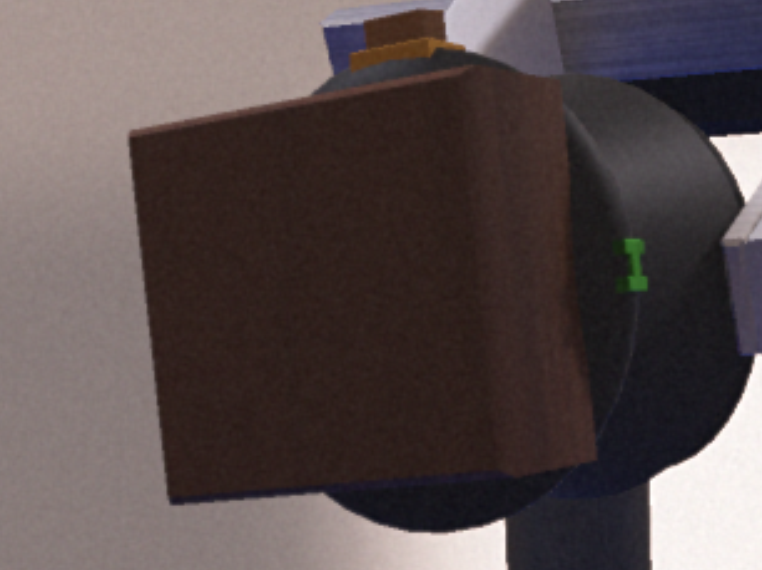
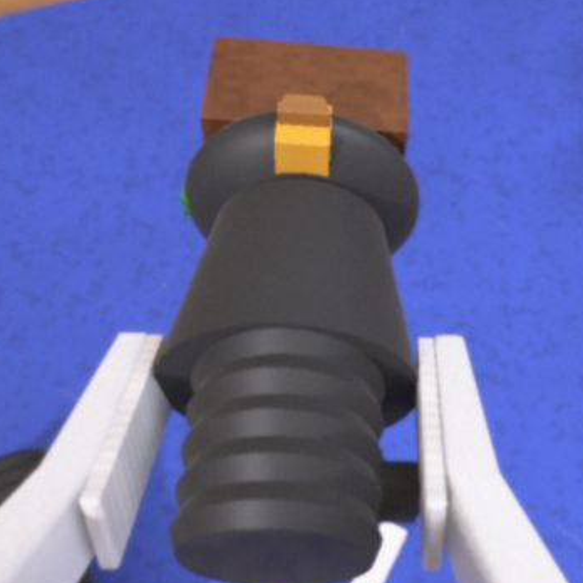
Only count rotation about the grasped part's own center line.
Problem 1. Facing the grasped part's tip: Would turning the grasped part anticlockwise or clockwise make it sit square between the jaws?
Clockwise
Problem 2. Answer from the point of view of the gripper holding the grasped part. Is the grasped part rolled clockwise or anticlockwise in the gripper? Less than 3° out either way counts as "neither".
Clockwise
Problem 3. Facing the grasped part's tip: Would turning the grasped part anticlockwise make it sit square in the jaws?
No
